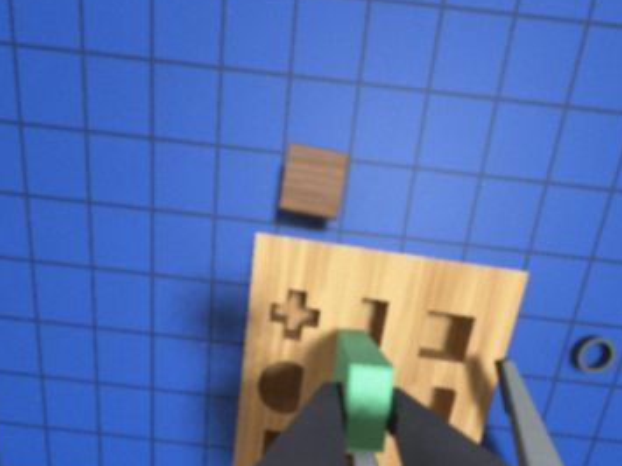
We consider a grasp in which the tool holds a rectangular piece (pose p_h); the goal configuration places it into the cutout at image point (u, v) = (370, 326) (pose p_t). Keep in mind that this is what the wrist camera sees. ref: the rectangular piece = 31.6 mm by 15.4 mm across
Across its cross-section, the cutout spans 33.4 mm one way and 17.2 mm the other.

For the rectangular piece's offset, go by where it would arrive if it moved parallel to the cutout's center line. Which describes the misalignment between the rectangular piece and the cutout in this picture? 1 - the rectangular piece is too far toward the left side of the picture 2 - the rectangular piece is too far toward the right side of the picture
1
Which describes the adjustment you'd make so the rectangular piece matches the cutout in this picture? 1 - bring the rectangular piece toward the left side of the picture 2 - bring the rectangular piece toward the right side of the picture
2
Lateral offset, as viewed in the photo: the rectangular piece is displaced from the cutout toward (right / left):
Left
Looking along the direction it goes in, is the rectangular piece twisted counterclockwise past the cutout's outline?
Yes.
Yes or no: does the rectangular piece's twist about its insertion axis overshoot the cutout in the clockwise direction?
No
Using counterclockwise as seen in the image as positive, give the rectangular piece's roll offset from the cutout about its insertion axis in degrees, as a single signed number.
4
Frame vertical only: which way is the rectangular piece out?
Toward the bottom
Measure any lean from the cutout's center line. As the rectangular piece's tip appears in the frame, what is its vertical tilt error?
Tip tilted down
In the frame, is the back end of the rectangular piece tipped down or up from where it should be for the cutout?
up
